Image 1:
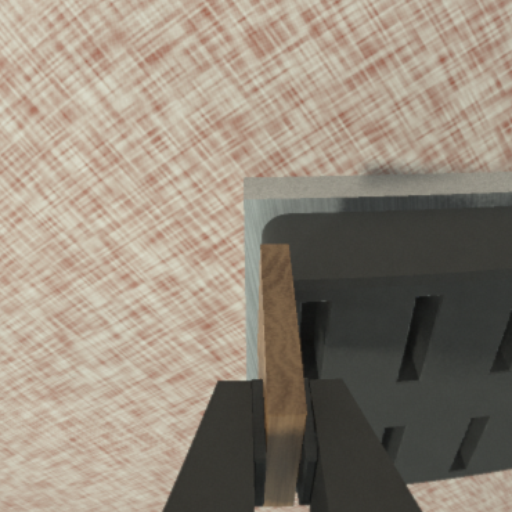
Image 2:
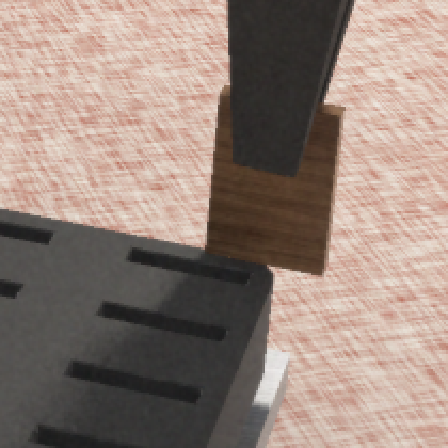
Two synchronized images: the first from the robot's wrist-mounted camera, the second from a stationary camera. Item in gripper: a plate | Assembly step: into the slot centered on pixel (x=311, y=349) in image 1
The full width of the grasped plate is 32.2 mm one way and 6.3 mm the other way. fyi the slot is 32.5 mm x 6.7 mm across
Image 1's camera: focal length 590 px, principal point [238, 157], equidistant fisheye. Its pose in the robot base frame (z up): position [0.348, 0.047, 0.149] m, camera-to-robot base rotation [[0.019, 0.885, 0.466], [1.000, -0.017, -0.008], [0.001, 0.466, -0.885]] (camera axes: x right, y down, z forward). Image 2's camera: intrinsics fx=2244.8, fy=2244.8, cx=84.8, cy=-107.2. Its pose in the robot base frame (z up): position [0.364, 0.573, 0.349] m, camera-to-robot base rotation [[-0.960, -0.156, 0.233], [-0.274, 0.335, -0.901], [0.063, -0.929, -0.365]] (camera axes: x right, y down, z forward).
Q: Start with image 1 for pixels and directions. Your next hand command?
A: Shift the plate 8.5 mm right and 19.7 mm to the far side. Then push it straight in.

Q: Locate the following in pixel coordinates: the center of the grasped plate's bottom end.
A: [272, 297]

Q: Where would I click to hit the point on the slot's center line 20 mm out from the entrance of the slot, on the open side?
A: [319, 409]

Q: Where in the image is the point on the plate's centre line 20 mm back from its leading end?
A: [275, 359]

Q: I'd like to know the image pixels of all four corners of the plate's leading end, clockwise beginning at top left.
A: [260, 243], [288, 243], [282, 344], [257, 344]

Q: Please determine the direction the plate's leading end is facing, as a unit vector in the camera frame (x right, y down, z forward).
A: [0.00, -0.47, 0.88]

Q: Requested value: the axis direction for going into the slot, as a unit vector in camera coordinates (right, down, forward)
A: [0.00, -0.47, 0.88]

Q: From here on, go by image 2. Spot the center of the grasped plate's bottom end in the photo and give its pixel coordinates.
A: [265, 259]

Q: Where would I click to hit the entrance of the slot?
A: [188, 265]

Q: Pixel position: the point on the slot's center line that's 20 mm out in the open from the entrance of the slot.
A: [194, 199]

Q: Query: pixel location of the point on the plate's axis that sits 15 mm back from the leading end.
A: [270, 209]

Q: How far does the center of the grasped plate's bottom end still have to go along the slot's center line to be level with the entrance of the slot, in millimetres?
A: 0.2 mm

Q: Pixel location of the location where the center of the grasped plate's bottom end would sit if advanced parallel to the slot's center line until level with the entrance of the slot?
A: [265, 260]

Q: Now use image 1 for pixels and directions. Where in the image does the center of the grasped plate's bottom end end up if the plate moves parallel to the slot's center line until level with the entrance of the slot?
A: [272, 297]

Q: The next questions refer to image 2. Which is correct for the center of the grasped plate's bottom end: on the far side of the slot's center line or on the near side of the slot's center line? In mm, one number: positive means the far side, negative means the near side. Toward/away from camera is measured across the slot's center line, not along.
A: 7.4

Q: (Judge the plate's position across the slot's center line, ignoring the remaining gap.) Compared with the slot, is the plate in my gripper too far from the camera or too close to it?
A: It's too far from the camera.
